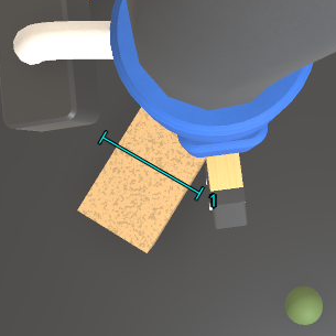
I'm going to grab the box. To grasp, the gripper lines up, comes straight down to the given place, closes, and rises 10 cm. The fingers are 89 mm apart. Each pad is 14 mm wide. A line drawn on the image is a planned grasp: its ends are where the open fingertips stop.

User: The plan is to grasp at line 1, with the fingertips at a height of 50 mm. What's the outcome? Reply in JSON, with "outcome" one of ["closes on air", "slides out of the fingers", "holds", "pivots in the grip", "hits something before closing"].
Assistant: {"outcome": "holds"}
